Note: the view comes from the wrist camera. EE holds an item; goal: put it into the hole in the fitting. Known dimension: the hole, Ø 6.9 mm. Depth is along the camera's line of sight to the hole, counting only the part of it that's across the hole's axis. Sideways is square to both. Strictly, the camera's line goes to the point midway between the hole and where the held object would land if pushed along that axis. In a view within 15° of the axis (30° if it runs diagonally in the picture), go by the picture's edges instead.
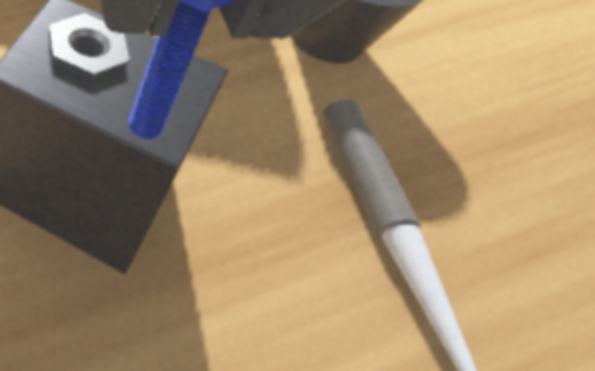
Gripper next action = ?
Swing the item's top 2.1° away from the camera, pivoting on its lower end. Shift the item 15 mm left and 27 mm away from the camera. Then guide it straight in.
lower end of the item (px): [144, 127]
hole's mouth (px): [89, 42]
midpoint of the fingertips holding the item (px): [189, 17]
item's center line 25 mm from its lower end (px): [183, 25]
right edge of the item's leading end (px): [161, 132]
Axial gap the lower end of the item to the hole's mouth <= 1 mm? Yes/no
no
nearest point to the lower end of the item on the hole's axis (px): [99, 8]
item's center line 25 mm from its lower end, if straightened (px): [189, 23]
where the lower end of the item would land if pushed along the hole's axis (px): [130, 159]
